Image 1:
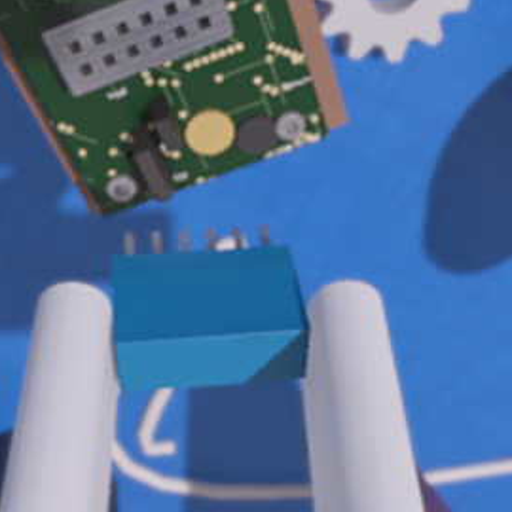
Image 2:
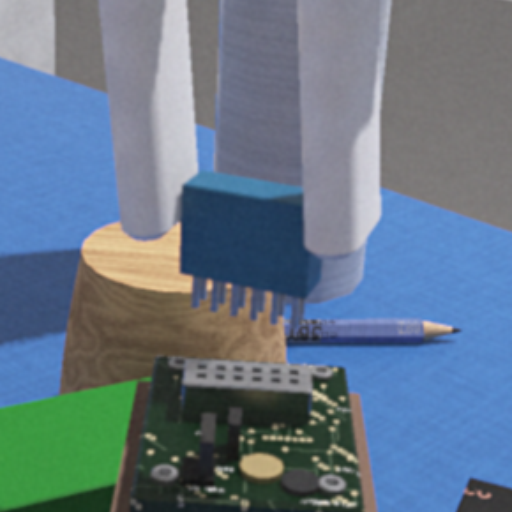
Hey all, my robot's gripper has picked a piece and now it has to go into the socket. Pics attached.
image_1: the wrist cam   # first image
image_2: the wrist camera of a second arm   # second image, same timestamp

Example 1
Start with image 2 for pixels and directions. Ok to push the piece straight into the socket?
No. Roll the piece 20° counterclockwise, as seen from its rear end. Shift the piece 0.8 mm right and 19.4 mm farther from the camera. Then guide it straight in.
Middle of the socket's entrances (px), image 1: [139, 36]
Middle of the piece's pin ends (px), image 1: [196, 243]
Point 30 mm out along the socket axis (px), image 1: [151, 156]
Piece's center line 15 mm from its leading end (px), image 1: [207, 319]
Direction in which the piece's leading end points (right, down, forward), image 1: [-0.10, -0.68, 0.73]
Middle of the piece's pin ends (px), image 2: [247, 312]
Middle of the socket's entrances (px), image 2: [247, 373]
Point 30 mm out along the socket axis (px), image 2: [257, 226]
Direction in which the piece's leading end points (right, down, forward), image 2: [-0.04, 0.92, 0.40]
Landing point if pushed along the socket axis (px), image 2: [240, 427]
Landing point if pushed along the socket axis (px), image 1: [182, 152]

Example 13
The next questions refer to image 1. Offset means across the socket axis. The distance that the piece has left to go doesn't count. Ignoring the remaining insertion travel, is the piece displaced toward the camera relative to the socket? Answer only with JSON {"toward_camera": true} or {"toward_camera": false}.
{"toward_camera": false}
